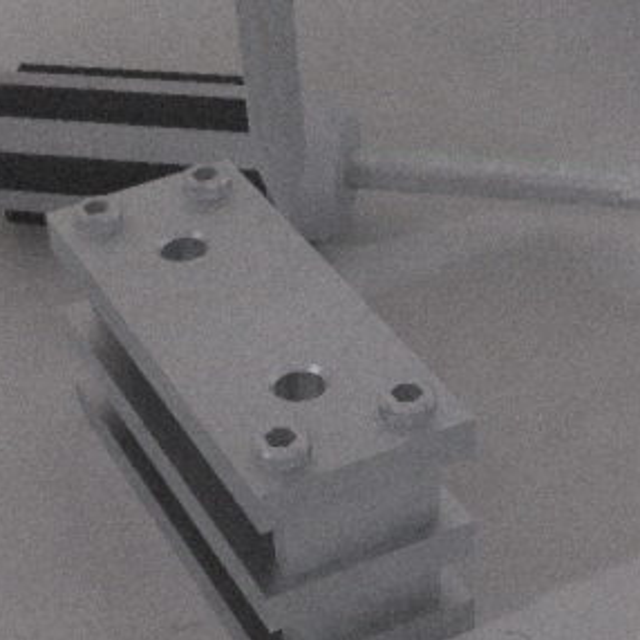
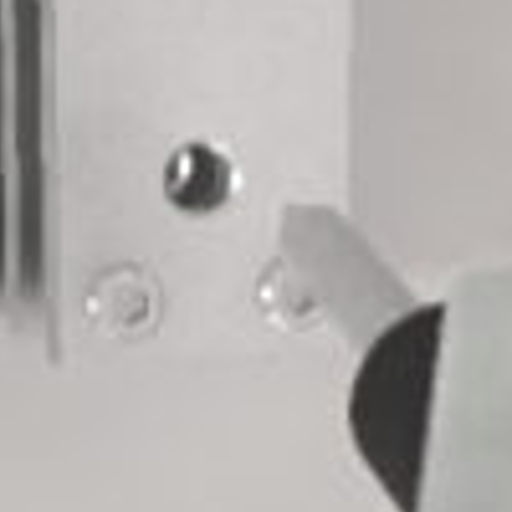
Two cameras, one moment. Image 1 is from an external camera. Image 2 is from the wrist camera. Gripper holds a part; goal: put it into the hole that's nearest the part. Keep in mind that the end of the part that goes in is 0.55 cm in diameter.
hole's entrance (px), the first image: (299, 382)
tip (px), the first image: (286, 217)
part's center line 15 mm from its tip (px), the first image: (274, 105)
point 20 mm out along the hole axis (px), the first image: (288, 230)
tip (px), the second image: (288, 208)
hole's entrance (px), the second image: (202, 180)
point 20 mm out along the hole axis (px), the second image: (281, 205)
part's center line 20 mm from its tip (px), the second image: (358, 290)
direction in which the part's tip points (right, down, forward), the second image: [-0.34, -0.29, 0.89]
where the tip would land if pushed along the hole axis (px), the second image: (201, 181)
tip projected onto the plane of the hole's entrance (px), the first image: (299, 382)
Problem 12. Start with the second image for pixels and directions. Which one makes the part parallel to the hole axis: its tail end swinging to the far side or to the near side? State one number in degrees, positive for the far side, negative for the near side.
3
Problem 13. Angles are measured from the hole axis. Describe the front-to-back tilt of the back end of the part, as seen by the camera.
Leaning toward the camera
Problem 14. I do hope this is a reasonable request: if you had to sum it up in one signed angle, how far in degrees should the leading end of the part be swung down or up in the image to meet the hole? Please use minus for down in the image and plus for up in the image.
-11°
